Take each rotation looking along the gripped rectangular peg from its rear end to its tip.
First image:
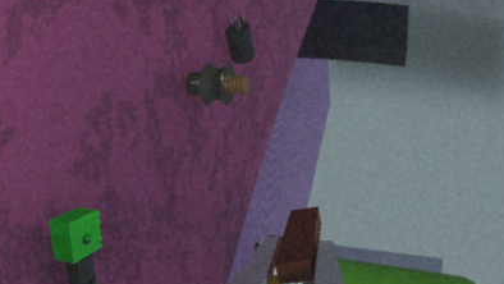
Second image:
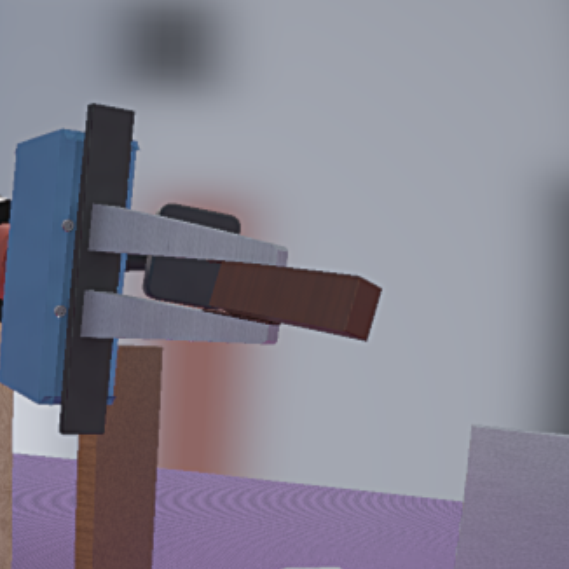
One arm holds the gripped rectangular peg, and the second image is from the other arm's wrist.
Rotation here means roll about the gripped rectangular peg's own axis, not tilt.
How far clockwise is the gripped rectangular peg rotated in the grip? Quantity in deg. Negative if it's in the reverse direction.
-13
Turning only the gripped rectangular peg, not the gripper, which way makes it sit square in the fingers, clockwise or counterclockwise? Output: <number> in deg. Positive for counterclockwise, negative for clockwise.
-13
